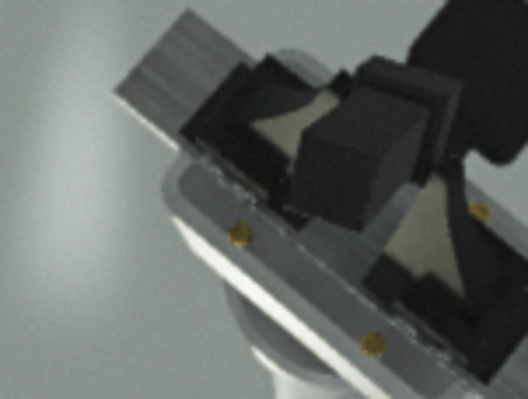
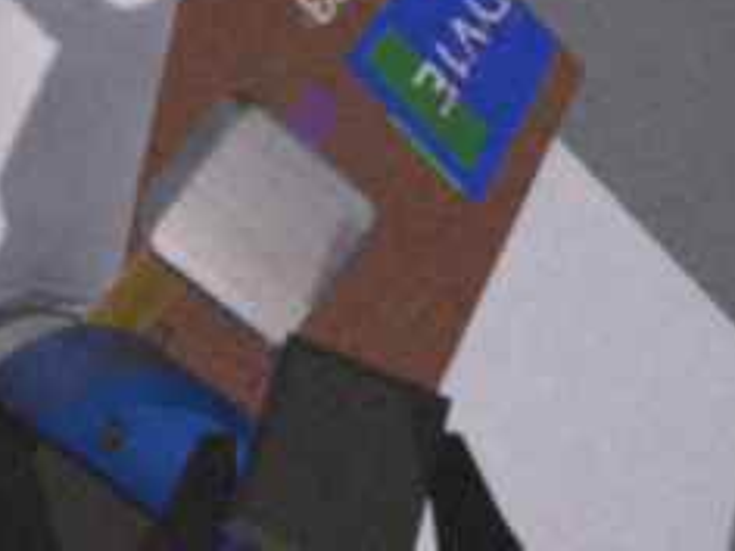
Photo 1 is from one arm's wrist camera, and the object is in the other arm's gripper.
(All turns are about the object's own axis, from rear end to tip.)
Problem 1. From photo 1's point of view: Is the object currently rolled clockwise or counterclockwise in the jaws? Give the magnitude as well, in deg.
Counterclockwise, 20 deg

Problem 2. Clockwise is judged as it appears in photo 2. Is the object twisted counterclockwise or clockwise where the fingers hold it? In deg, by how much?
Clockwise, 20 deg

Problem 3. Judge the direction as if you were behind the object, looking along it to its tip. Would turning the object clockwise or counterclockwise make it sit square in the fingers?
Counterclockwise
